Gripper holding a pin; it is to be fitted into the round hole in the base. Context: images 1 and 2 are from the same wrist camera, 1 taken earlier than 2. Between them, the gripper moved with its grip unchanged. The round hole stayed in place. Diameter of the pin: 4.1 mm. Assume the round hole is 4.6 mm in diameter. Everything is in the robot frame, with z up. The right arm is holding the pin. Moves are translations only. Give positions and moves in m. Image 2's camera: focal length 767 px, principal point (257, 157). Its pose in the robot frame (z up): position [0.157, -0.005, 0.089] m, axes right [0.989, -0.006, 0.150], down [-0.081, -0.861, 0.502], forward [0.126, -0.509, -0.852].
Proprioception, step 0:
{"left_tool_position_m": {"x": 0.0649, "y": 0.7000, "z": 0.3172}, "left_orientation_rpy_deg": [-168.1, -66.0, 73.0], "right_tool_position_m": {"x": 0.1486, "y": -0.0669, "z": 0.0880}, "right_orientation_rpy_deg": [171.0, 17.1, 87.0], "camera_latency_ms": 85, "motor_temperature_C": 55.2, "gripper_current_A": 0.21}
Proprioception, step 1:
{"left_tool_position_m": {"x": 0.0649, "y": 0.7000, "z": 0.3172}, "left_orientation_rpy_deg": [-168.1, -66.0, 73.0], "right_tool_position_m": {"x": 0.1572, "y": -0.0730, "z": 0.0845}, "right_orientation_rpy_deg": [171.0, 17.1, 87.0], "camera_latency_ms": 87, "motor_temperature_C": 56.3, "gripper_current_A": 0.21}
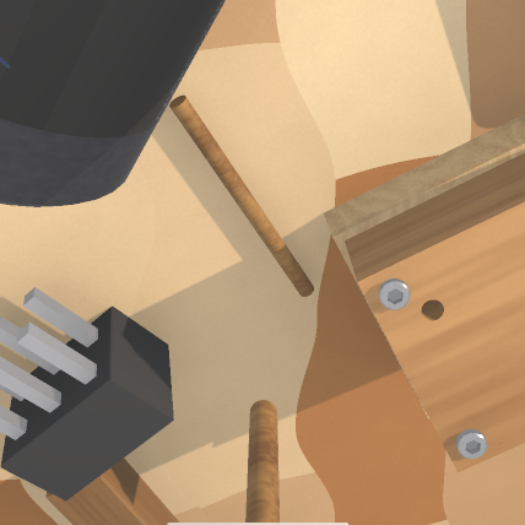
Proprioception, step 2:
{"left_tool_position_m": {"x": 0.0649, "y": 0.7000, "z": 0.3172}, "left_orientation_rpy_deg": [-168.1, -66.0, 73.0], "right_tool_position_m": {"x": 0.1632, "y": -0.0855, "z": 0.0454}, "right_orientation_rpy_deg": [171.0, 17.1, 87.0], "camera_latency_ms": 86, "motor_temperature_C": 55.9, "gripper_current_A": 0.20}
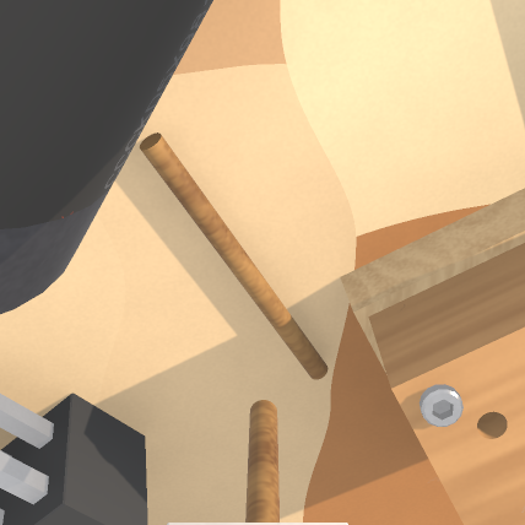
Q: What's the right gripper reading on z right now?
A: 0.0454 m
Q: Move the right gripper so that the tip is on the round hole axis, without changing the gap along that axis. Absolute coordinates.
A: {"x": 0.1973, "y": -0.0878, "z": 0.0514}
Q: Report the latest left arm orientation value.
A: [-168.1, -66.0, 73.0]
